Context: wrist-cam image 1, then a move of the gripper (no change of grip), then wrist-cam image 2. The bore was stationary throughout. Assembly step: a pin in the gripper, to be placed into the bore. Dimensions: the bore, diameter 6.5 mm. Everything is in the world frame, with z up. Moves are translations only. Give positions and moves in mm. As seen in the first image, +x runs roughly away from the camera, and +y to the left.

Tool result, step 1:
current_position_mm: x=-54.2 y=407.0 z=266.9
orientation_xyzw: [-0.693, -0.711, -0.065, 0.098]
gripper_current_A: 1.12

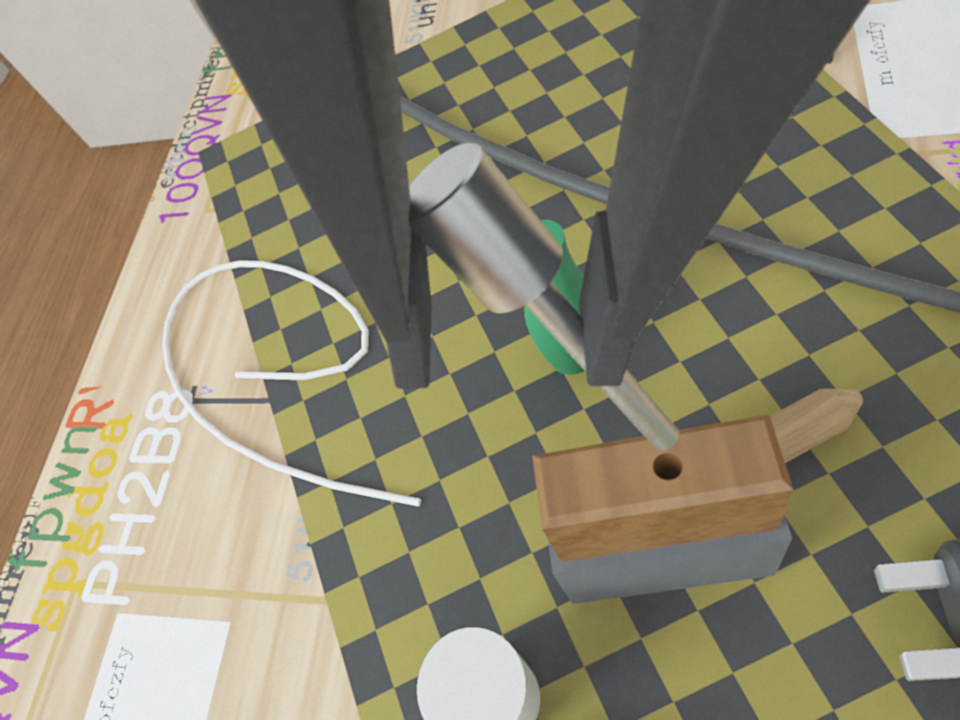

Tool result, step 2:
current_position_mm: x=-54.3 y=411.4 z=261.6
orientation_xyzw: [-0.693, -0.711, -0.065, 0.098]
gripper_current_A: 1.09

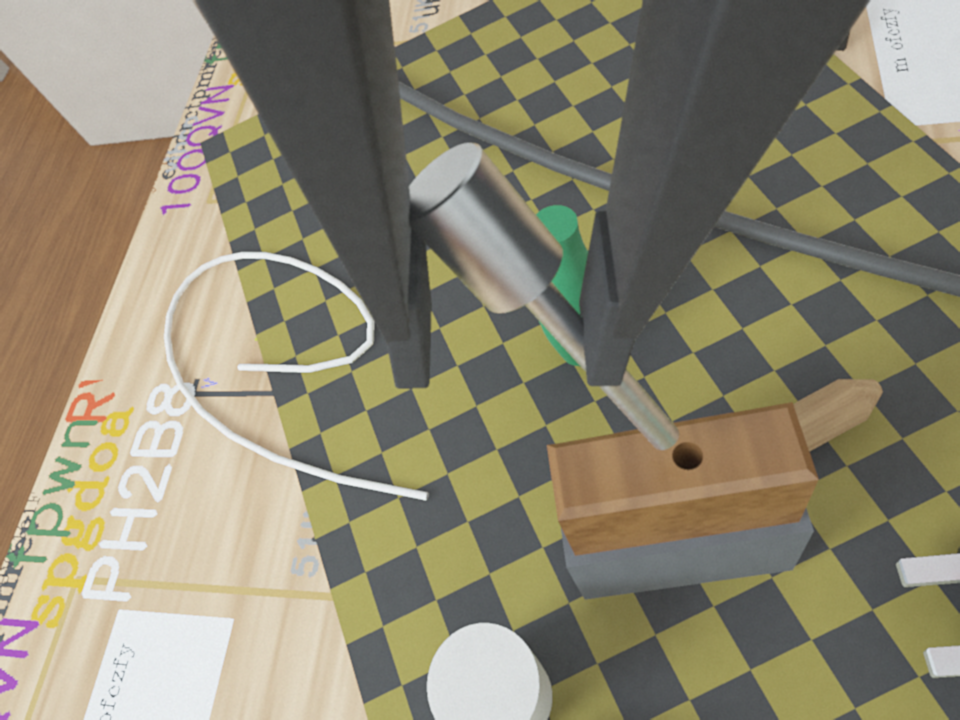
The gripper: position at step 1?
x=-54.2 y=407.0 z=266.9
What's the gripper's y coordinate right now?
411.4 mm
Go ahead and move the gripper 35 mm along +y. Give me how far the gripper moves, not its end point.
x=0.0 y=35.0 z=0.0
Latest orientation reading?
[-0.693, -0.711, -0.065, 0.098]
